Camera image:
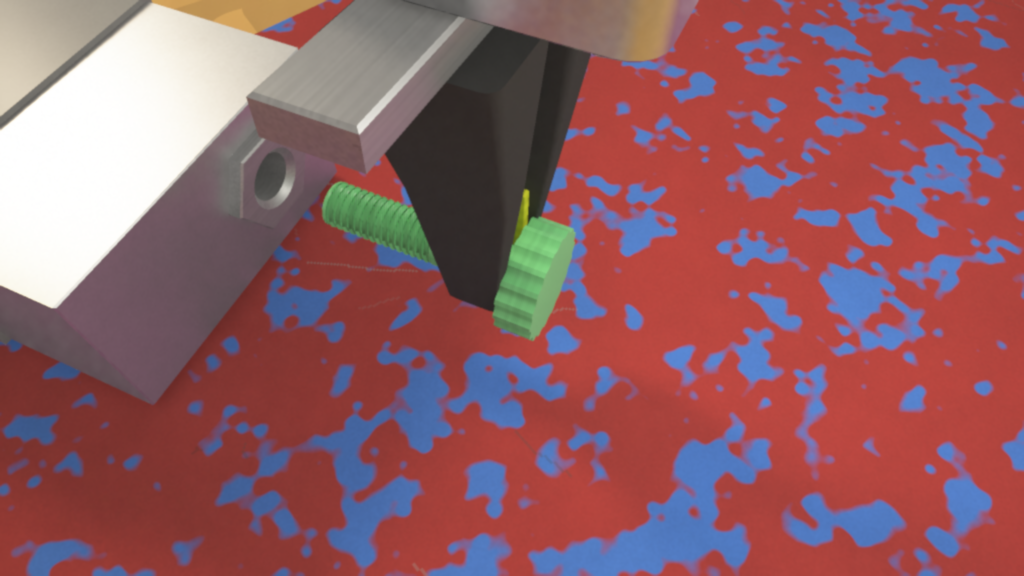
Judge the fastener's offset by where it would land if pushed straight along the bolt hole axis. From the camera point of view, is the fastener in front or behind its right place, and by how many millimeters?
In front, 4.9 mm

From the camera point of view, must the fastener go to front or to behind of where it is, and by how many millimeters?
To behind, 4.9 mm

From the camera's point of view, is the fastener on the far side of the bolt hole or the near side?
The near side

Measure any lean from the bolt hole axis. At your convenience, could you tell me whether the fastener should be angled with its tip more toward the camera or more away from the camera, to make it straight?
Away

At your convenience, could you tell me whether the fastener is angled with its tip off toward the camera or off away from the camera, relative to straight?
Toward
